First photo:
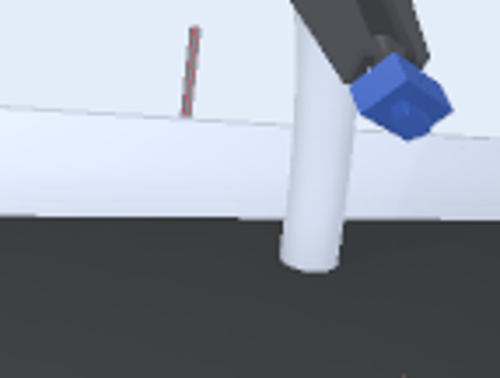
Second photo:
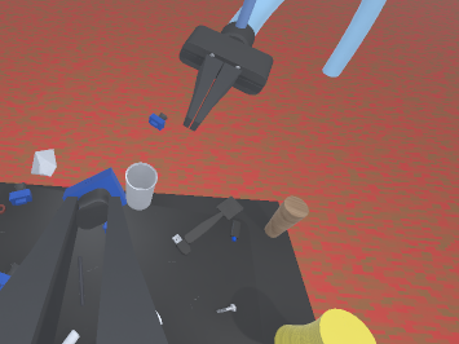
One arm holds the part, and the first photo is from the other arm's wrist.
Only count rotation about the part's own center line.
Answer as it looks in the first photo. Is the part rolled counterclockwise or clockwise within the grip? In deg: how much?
26 deg clockwise
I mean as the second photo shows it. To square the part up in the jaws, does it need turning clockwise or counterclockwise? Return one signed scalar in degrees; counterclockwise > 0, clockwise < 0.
-26
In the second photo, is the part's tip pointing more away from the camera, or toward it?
away
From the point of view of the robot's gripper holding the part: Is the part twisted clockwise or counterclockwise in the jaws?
counterclockwise
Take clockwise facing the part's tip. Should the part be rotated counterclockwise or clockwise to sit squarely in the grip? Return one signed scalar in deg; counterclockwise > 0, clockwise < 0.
26
